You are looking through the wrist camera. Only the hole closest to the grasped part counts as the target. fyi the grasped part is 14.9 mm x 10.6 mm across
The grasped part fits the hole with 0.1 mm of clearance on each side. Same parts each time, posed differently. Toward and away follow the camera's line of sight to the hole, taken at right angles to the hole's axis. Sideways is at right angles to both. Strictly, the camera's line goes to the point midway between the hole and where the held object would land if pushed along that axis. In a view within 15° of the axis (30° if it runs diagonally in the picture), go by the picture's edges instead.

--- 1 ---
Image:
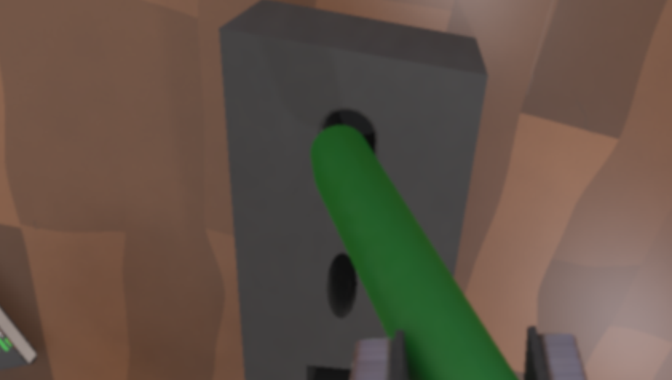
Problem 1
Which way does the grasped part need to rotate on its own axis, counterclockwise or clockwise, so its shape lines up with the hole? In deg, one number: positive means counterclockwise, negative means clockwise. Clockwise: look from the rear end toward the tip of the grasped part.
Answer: -9.9
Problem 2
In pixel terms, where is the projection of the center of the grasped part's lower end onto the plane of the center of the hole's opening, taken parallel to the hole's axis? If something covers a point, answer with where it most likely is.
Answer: (348, 140)

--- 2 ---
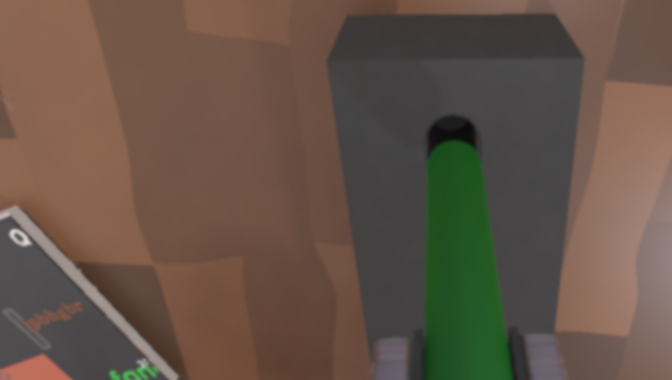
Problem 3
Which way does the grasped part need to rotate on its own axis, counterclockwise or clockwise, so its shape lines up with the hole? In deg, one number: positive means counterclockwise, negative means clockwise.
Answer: 0.0
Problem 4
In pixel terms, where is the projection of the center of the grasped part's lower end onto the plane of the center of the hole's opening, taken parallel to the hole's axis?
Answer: (453, 153)

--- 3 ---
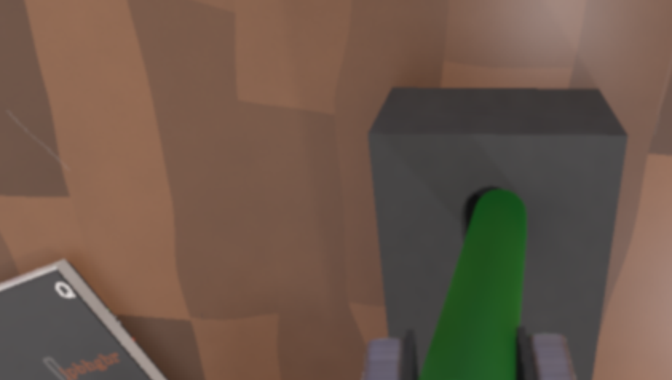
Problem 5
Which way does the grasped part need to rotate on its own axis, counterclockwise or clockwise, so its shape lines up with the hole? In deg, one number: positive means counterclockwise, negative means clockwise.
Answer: -2.5
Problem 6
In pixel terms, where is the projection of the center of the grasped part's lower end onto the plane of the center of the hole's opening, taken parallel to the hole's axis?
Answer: (500, 221)

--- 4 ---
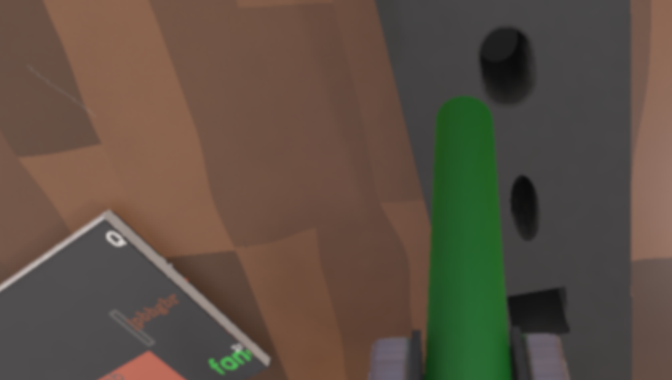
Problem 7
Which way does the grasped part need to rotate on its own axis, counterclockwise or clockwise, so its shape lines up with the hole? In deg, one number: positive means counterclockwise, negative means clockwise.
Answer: +6.3
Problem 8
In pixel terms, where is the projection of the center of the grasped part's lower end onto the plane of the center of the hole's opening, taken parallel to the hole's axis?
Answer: (460, 94)

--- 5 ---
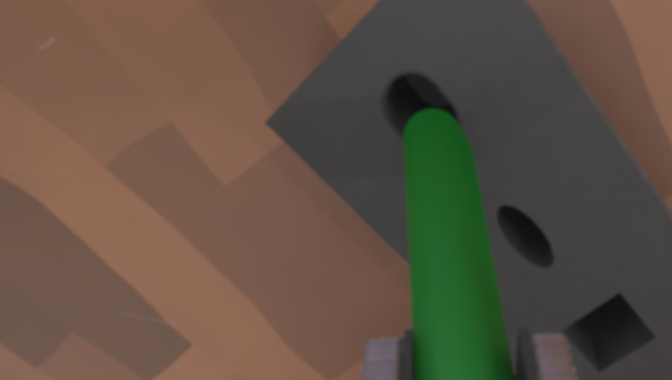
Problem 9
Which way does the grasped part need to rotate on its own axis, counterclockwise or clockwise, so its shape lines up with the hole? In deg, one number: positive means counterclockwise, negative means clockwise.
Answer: +10.0
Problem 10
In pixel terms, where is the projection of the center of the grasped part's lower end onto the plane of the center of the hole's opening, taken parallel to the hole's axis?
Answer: (439, 139)

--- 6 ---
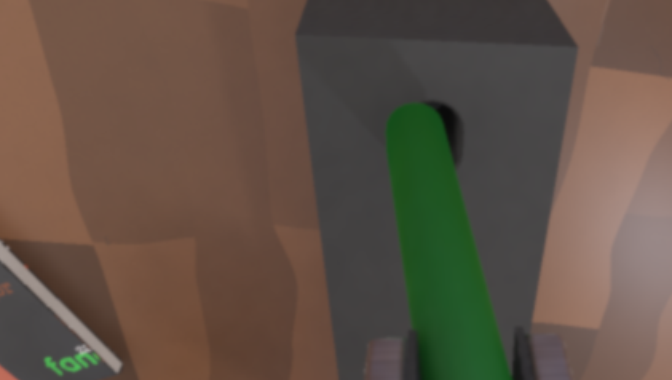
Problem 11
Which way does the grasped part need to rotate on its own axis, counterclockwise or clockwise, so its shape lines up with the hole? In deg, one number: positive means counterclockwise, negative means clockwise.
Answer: -0.6
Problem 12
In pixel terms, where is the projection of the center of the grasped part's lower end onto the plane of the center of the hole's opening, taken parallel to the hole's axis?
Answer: (414, 130)

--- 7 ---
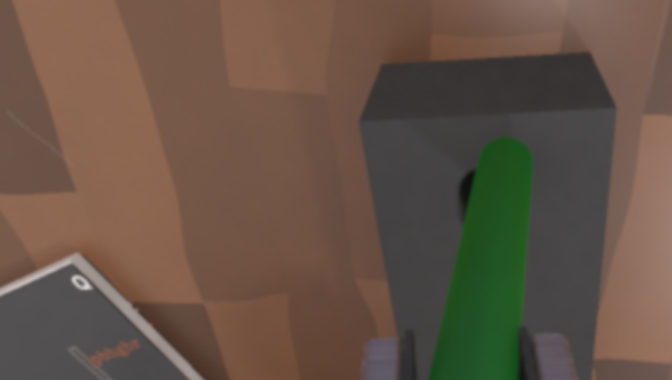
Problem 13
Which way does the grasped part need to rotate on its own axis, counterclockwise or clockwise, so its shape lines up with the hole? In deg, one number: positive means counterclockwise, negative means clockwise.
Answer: +14.7
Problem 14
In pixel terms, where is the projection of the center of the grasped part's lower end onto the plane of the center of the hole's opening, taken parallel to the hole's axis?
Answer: (502, 162)
